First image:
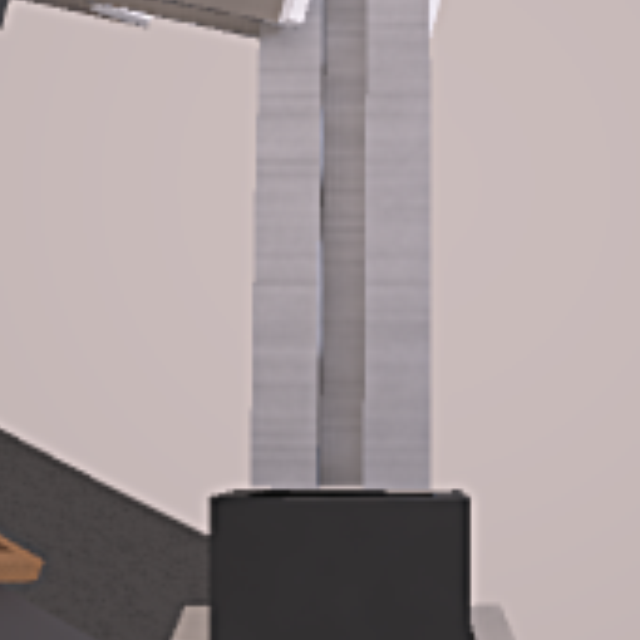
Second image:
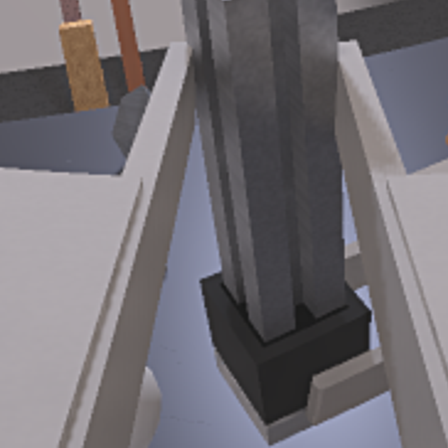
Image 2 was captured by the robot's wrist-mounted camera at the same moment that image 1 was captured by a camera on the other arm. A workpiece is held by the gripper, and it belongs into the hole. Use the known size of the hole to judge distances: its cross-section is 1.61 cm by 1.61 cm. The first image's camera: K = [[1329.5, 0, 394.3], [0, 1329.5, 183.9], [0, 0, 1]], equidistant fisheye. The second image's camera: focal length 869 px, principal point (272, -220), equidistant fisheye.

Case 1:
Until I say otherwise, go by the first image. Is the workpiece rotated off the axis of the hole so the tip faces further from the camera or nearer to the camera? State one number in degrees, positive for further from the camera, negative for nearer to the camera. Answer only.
0
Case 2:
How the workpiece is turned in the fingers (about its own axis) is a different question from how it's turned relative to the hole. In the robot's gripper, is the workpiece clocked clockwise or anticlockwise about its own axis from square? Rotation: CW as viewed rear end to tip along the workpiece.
Anticlockwise
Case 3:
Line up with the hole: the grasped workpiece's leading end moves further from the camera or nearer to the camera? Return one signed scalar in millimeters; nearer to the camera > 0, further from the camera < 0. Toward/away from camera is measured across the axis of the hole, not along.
0
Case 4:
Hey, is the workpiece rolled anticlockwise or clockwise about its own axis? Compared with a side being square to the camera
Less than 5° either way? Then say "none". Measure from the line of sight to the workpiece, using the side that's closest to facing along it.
none
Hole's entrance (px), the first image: (345, 493)
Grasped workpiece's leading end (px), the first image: (344, 486)
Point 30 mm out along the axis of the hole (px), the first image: (347, 162)
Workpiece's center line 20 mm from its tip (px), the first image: (346, 263)
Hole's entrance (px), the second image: (283, 296)
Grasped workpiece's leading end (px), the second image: (283, 294)
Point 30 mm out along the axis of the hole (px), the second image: (271, 175)
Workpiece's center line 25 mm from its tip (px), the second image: (274, 195)
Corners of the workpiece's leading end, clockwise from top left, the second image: (223, 282), (300, 249), (345, 304), (265, 342)
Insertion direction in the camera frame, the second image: [0.07, 0.95, 0.31]
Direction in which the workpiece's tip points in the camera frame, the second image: [0.07, 0.95, 0.31]
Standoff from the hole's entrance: 1 mm
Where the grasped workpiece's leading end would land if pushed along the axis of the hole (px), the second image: (283, 296)
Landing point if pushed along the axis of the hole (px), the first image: (344, 494)
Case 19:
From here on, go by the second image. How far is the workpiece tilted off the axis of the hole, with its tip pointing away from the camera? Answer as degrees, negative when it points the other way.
0
